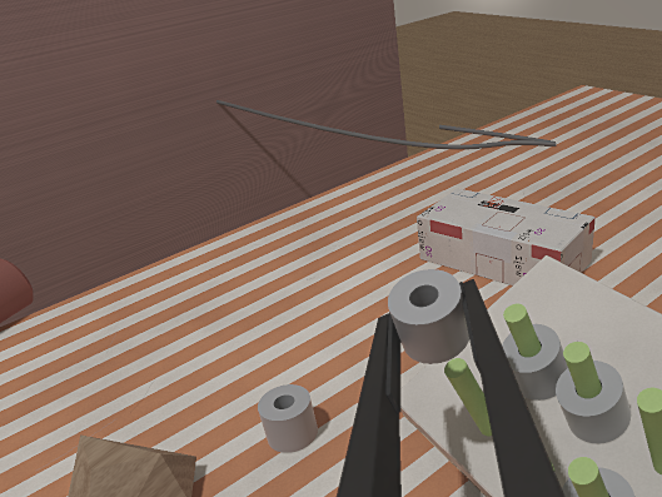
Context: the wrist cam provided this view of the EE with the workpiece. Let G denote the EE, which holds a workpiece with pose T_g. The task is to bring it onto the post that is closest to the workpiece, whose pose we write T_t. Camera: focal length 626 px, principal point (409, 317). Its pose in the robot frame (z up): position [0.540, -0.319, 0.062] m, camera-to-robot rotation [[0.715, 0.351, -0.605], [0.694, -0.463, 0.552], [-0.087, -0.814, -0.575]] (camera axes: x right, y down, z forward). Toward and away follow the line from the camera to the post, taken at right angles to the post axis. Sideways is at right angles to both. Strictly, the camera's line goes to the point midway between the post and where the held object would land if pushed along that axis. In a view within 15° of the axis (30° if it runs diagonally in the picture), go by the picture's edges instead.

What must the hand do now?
Tilt the workpiece's back end 9° left and 4° away from the camera, pivoting on its leading end. Then guide it straight on.

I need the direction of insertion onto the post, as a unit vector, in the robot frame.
[0.07, 0.36, -0.93]

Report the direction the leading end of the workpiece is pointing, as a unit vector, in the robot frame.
[-0.05, 0.25, -0.97]

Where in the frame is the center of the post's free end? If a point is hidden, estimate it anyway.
(455, 367)

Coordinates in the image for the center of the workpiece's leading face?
(436, 336)

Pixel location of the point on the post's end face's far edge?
(450, 360)

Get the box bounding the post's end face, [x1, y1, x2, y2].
[444, 358, 466, 378]

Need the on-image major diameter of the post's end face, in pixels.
24 px

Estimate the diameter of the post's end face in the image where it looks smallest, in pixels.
18 px

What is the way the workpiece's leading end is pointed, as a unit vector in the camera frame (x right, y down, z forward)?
[0.22, 0.65, 0.73]

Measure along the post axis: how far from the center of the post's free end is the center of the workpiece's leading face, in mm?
16 mm

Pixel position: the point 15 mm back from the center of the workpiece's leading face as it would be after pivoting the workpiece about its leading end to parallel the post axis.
(415, 302)

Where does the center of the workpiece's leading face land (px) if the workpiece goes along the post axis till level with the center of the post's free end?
(455, 368)
